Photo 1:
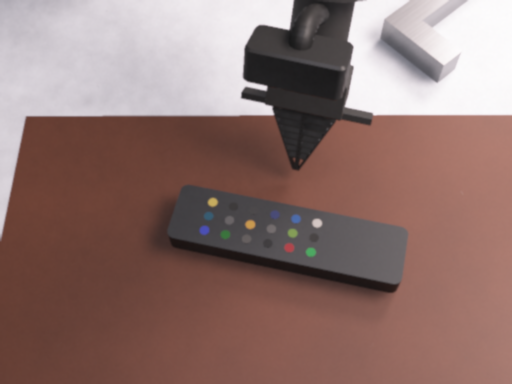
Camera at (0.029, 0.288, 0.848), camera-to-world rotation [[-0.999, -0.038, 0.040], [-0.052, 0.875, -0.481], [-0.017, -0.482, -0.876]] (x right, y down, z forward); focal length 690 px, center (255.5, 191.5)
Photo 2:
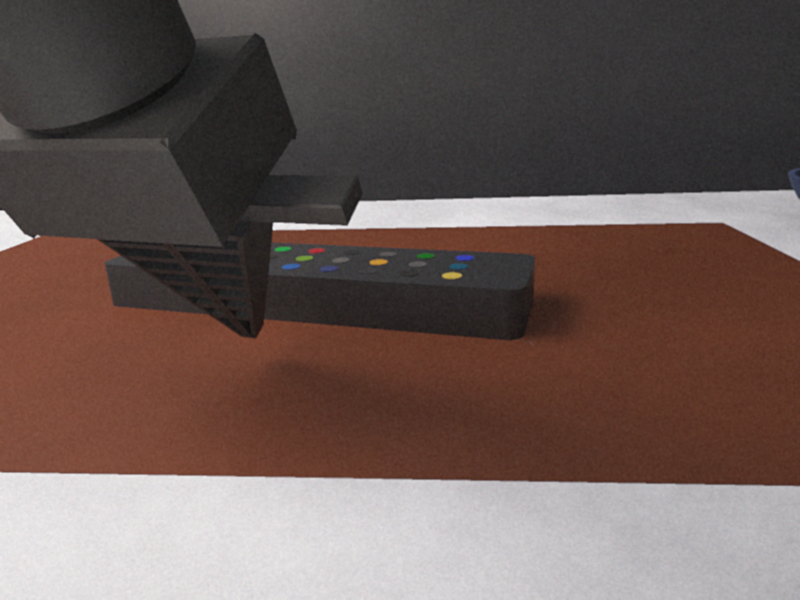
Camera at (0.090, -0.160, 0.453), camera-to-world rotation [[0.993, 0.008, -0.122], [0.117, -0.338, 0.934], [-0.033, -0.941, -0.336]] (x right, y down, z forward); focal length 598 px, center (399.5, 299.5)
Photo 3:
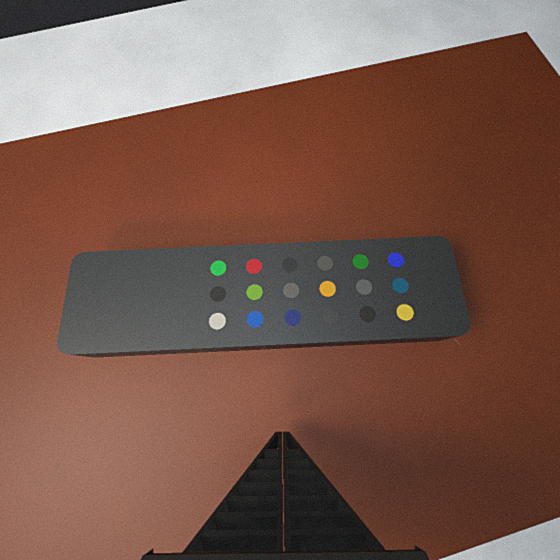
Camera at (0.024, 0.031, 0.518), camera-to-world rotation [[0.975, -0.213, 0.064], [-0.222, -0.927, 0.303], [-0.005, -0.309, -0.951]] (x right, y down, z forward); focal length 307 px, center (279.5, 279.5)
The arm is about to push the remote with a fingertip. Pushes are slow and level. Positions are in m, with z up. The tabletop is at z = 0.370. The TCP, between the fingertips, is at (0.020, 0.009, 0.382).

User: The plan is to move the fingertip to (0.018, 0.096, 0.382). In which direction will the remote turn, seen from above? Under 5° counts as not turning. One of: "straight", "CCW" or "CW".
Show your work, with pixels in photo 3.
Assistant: The push goes from (282, 438) to (238, 244).
In photo 3, it goes mostly up.
The center of mass is at (264, 297).
The push's line passes left of the center of mass.
Pushing up, left of the center of mass, turns it clockwise.
Answer: CW

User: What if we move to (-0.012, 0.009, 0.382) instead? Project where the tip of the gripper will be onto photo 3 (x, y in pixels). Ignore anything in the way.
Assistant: (203, 458)
